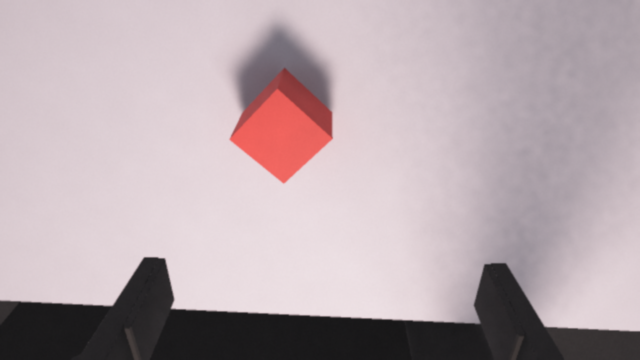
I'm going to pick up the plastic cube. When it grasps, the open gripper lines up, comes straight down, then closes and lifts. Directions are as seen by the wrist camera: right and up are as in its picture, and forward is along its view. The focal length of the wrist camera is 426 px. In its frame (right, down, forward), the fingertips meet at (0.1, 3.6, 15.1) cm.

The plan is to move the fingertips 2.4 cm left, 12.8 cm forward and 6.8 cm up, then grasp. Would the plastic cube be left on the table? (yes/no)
no

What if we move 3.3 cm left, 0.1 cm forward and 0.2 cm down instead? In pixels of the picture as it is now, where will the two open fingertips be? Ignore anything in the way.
(78, 283) and (383, 288)

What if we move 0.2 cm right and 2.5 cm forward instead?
(195, 265) and (459, 269)

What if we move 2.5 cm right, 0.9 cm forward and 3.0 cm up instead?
(246, 194) and (537, 198)

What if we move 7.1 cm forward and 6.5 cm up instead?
(218, 123) and (427, 126)
